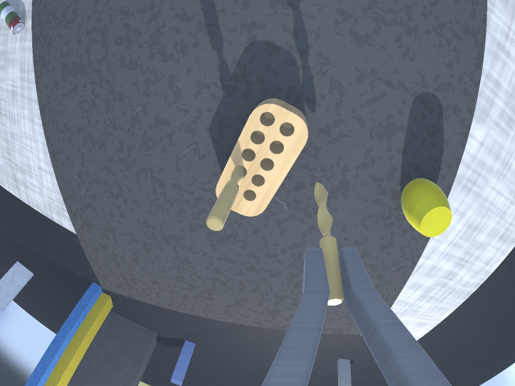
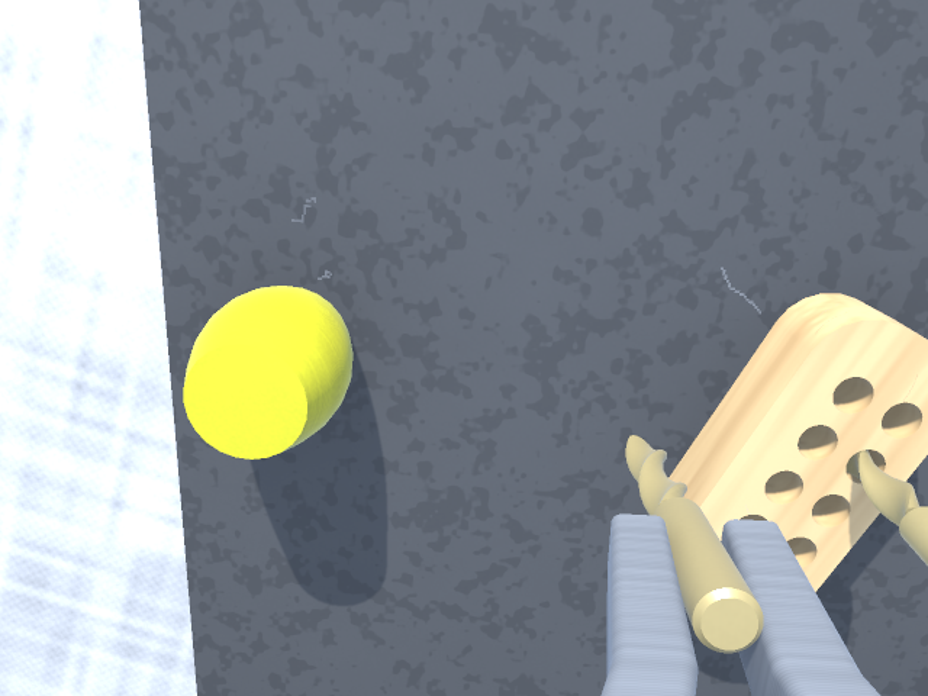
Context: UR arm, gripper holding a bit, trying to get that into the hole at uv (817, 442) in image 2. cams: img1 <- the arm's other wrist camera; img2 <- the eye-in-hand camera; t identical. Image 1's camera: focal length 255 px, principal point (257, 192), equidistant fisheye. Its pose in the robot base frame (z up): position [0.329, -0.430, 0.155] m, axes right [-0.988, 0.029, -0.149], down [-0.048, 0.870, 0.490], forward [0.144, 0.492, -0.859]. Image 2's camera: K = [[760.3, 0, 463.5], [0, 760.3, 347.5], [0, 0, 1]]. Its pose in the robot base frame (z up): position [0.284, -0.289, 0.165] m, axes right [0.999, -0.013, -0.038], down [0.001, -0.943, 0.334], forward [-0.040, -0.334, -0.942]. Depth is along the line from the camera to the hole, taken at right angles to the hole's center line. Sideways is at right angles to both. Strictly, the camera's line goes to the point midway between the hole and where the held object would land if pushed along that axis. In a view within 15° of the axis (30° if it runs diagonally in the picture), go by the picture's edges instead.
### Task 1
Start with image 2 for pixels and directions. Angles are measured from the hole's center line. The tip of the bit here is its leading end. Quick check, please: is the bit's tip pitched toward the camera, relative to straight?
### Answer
No
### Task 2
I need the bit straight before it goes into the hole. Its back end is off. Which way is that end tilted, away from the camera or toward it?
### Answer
Toward the camera.
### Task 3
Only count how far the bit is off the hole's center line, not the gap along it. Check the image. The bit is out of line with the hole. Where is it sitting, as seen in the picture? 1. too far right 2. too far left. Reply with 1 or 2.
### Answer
2
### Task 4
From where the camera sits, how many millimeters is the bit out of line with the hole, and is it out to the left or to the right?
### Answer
30.5 mm, to the left
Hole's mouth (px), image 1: (258, 180)
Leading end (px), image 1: (320, 186)
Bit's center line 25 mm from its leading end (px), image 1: (324, 218)
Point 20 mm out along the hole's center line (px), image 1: (252, 197)
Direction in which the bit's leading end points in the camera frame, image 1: [0.09, -0.65, 0.75]
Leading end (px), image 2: (642, 450)
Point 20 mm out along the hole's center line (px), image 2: (861, 492)
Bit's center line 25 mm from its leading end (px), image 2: (662, 490)
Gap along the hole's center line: 4.1 mm
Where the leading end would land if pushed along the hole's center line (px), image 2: (638, 441)
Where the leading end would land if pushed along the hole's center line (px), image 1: (319, 183)
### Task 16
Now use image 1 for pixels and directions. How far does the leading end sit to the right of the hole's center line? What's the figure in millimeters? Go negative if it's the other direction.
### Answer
36.8
